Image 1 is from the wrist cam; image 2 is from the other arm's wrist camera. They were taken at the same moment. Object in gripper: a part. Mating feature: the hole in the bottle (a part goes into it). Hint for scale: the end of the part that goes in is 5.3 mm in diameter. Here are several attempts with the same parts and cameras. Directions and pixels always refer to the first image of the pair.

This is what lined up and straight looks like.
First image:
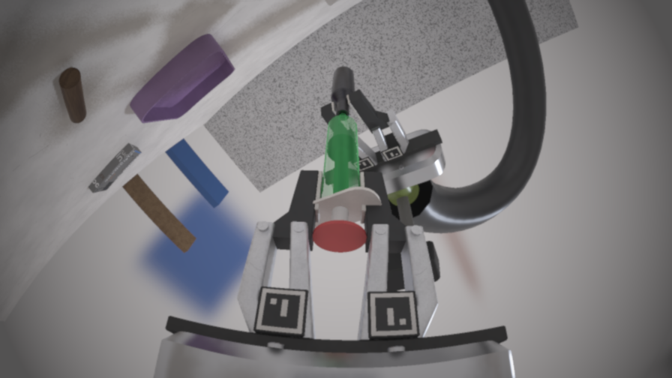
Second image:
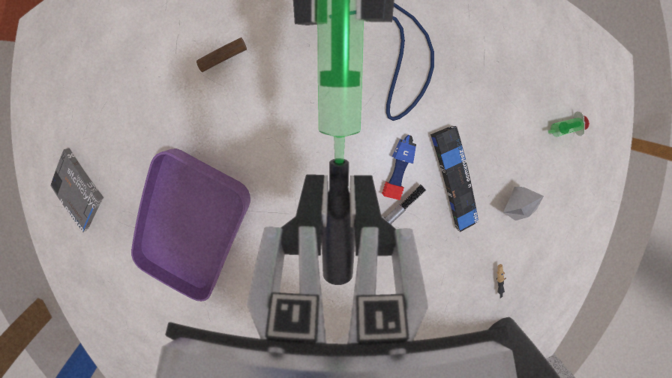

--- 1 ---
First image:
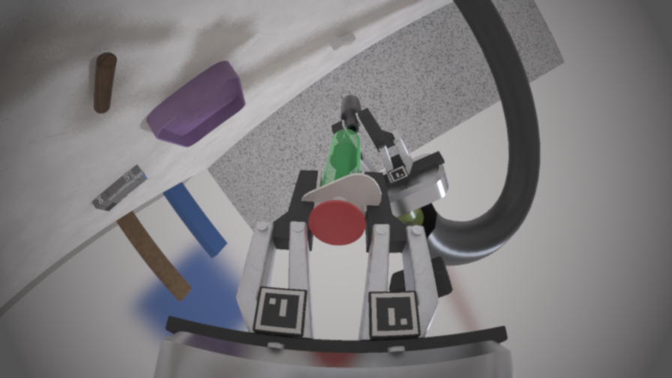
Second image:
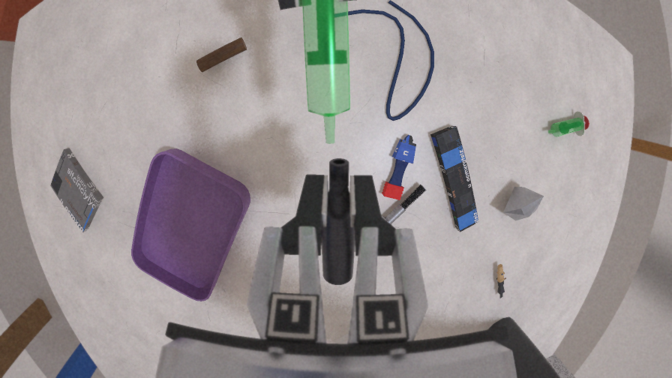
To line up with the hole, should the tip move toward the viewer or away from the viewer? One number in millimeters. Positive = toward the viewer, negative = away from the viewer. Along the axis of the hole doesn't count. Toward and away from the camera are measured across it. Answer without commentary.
0.2

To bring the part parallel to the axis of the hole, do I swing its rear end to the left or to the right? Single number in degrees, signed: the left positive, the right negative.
-2.6

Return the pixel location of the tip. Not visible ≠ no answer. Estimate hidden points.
(346, 134)

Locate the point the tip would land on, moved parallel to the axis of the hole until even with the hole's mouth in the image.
(346, 129)

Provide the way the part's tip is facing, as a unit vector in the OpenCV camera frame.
[0.07, -0.55, 0.83]

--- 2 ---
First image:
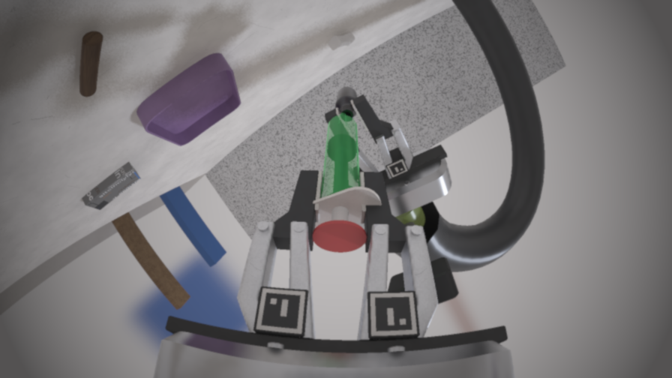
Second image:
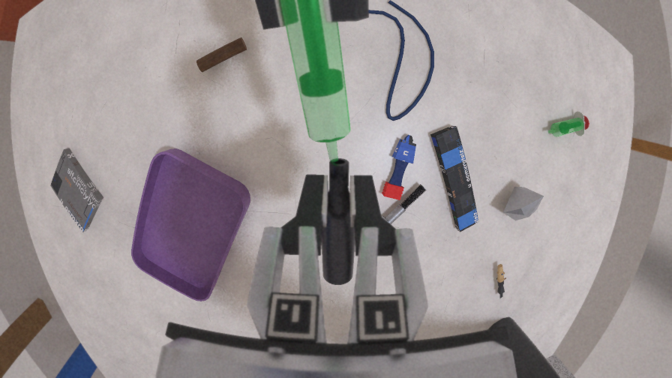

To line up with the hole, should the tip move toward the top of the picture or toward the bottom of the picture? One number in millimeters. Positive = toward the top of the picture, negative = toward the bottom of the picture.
-0.2

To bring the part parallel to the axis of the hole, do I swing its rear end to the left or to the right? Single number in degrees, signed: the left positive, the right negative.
0.2

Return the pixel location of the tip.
(342, 115)

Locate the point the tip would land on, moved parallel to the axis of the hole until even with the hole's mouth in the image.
(342, 115)

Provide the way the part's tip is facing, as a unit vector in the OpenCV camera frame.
[0.03, -0.73, 0.68]

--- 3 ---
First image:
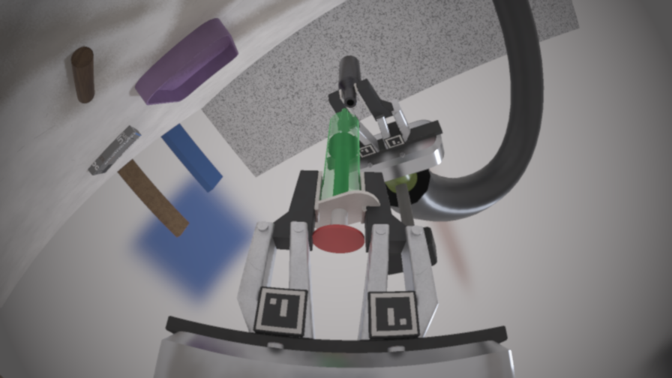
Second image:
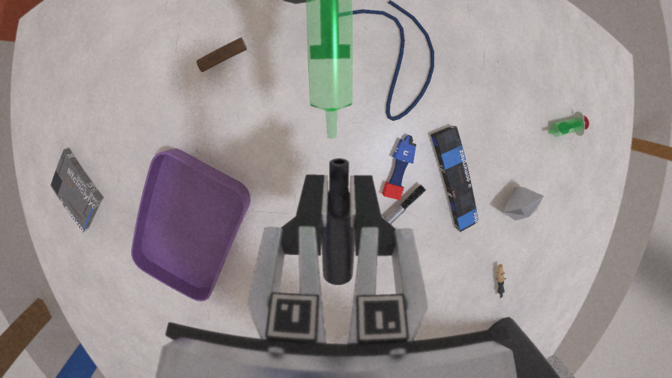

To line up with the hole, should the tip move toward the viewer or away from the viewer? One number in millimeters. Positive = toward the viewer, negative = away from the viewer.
-0.1

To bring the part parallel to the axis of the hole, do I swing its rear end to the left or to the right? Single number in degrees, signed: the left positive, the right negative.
-1.0

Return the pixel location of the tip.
(344, 110)

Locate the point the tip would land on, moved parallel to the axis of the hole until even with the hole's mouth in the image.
(345, 102)

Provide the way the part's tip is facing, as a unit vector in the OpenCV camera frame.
[0.05, -0.77, 0.64]

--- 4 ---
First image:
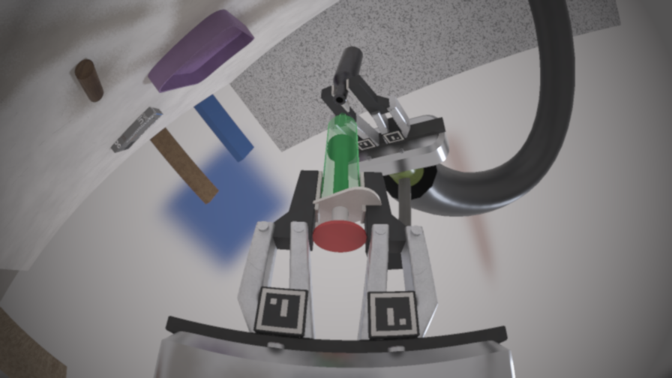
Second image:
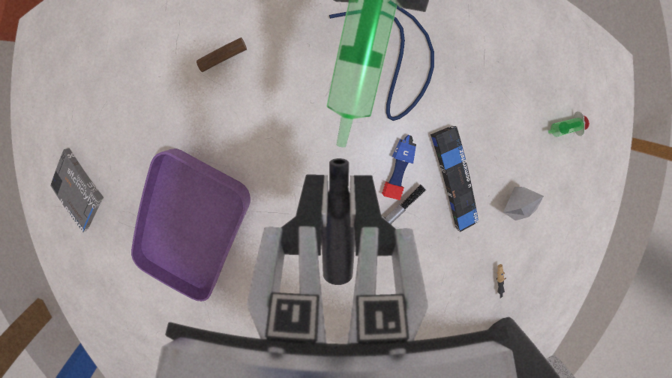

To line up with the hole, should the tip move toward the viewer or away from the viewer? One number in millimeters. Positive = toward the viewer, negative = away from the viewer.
4.6

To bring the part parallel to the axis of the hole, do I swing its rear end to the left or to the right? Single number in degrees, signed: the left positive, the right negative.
6.0

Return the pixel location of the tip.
(342, 115)

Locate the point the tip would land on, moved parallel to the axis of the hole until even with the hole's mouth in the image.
(344, 106)

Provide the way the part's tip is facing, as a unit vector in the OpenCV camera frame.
[0.03, -0.73, 0.68]
